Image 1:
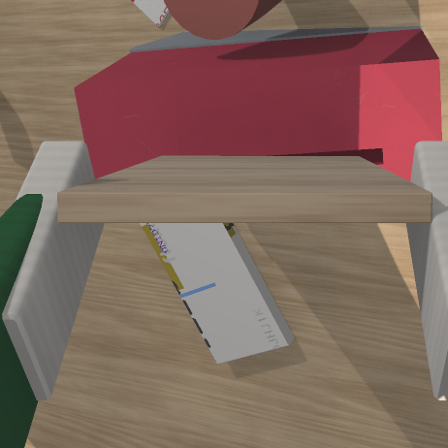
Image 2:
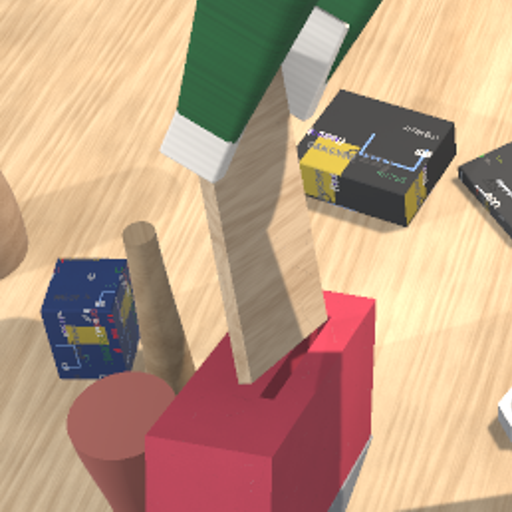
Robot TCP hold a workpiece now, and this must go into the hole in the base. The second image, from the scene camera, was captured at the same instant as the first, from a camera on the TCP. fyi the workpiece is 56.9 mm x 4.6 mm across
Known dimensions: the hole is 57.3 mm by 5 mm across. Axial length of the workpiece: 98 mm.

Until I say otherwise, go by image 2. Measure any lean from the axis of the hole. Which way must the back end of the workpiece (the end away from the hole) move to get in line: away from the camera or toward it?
Toward it
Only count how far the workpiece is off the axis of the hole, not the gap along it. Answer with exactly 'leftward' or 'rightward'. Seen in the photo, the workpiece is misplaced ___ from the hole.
leftward
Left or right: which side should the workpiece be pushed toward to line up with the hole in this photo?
right
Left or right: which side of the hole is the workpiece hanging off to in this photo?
left
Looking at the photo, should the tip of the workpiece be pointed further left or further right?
It should be pointed further left.
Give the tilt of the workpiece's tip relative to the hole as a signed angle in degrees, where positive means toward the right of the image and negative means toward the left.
+11°
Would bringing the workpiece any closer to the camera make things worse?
Yes
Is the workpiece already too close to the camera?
Yes
